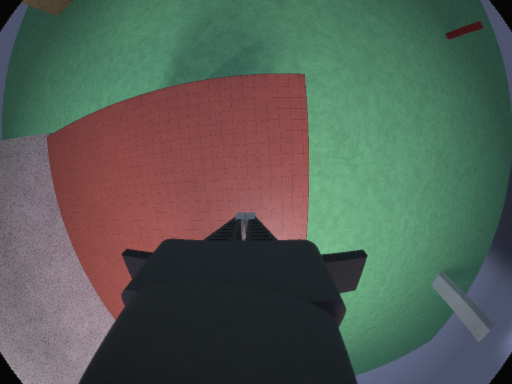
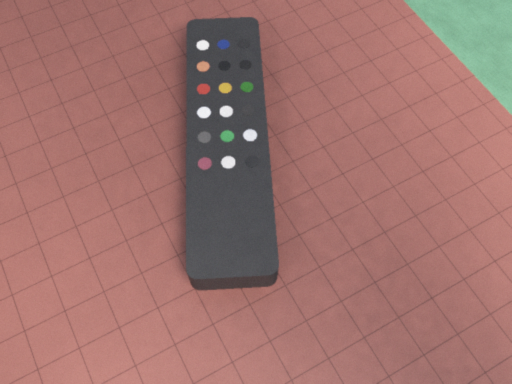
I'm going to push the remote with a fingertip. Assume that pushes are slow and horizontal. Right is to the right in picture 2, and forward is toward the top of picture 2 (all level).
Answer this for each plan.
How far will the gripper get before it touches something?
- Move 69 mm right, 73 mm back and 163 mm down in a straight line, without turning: All the way
